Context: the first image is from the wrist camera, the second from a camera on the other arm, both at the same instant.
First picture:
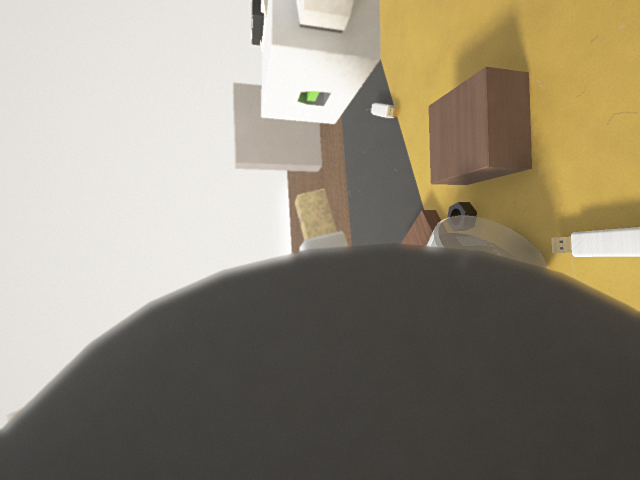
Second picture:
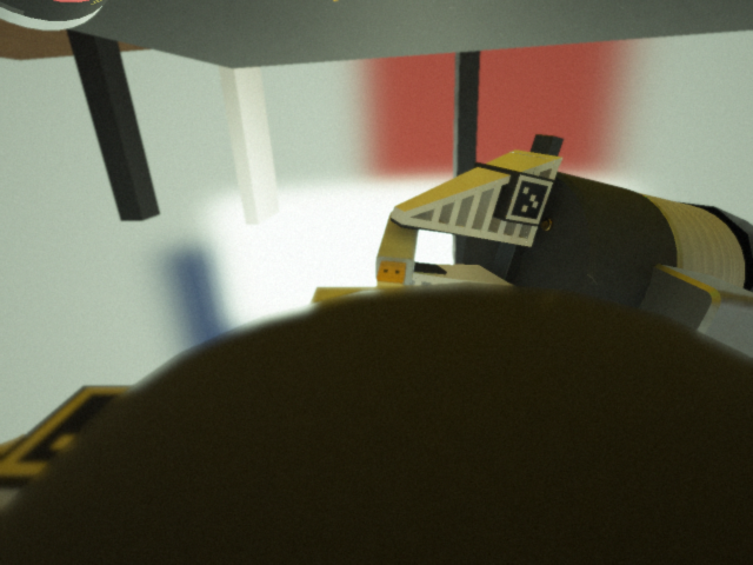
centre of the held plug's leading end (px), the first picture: [308, 196]
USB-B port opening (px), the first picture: [313, 98]
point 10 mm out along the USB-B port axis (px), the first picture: [313, 134]
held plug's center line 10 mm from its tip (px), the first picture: [318, 232]
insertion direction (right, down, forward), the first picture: [0.00, -1.00, 0.04]
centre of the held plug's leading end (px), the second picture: [388, 292]
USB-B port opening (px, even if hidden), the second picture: [389, 328]
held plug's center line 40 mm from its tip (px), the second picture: [402, 232]
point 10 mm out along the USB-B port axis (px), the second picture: [388, 311]
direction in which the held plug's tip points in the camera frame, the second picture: [-0.15, 0.54, -0.83]
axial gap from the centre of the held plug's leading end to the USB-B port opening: 26.8 mm
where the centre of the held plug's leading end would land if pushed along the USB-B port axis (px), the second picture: [392, 333]
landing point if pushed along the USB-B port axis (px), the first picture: [309, 96]
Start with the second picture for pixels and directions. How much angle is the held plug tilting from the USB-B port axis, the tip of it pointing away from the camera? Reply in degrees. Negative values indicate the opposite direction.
12.8
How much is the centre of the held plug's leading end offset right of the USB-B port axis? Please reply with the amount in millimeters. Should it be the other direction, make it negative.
0.6
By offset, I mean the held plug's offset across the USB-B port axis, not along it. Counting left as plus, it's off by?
-0.6 mm
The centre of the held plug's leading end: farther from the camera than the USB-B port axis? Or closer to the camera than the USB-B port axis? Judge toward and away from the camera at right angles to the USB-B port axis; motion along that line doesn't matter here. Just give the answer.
farther
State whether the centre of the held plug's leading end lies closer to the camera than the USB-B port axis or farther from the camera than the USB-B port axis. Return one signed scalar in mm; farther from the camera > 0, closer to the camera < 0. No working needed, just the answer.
1.3
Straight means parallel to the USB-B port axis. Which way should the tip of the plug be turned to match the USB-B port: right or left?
Right
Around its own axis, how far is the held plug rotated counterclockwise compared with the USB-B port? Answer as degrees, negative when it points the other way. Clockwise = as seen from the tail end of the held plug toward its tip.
1.6
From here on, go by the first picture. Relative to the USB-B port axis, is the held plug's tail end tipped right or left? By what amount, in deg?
right, 14.8 deg
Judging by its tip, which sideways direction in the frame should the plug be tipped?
Right
